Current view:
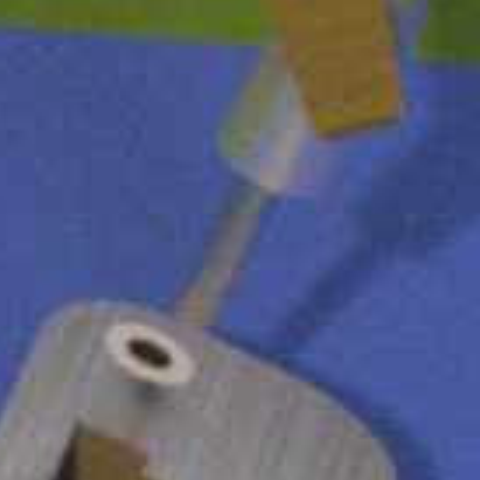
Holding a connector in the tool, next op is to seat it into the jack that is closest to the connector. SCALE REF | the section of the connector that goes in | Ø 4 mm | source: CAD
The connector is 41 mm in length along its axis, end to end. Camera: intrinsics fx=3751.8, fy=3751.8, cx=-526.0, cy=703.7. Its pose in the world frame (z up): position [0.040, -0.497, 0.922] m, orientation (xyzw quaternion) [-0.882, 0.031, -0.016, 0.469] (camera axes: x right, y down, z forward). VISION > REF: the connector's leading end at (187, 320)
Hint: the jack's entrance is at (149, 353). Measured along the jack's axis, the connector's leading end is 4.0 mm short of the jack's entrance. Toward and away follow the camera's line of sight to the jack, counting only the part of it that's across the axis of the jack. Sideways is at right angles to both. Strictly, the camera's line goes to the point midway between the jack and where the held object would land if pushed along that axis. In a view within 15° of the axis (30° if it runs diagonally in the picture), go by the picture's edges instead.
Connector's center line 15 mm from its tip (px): (260, 186)
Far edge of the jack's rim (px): (155, 343)
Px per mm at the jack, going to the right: 11.3
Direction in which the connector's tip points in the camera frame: [-0.29, 0.70, 0.65]
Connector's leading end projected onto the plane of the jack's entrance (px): (168, 355)
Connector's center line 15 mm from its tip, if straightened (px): (262, 184)
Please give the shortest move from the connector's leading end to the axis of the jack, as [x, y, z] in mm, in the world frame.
[-1.9, -0.6, 0.5]
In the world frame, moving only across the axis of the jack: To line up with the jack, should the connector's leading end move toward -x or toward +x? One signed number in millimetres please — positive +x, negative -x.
-1.9
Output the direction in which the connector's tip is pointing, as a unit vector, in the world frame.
[-0.28, 0.17, -0.94]
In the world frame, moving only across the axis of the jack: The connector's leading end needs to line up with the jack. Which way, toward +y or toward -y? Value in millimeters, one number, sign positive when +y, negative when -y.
-0.6
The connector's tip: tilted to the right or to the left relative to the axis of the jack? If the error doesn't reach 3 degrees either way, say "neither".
neither
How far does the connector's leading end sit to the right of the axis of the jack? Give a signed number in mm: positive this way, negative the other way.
1.5
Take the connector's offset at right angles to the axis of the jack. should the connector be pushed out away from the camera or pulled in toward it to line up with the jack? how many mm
pulled in toward the camera, 1.3 mm
